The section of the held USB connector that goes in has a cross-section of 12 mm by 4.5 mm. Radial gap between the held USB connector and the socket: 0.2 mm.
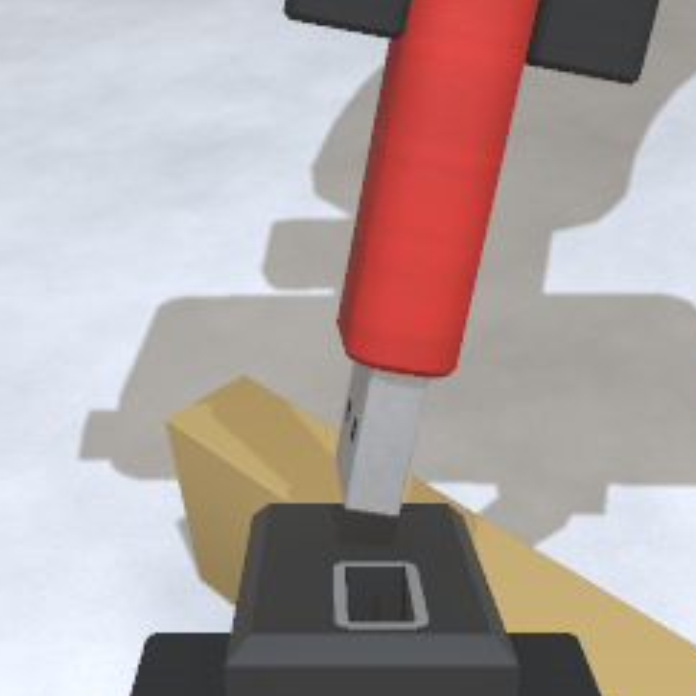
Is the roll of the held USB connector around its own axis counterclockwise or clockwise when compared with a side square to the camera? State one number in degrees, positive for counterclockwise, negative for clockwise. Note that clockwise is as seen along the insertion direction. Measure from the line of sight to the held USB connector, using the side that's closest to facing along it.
9

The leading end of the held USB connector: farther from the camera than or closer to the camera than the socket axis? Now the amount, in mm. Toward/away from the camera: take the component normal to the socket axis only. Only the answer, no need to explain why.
Farther, 12.9 mm

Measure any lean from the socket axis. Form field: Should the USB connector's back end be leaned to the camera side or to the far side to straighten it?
The back end should be leaned 4° to the far side.

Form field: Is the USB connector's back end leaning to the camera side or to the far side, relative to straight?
The back end leans 4° to the camera side.

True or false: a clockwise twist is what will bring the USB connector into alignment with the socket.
True

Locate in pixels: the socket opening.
(378, 592)

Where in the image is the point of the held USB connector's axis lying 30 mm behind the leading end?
(439, 122)

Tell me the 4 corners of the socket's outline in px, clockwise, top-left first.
(344, 566), (405, 566), (416, 623), (347, 623)

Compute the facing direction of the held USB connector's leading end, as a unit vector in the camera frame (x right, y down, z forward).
[-0.18, 0.92, 0.35]

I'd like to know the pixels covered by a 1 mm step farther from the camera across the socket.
4.6

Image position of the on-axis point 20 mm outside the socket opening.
(381, 327)

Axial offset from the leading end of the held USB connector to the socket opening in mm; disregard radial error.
4.6 mm

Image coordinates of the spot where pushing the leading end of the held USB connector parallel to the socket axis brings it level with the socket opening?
(364, 539)

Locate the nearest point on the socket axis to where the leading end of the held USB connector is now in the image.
(379, 534)
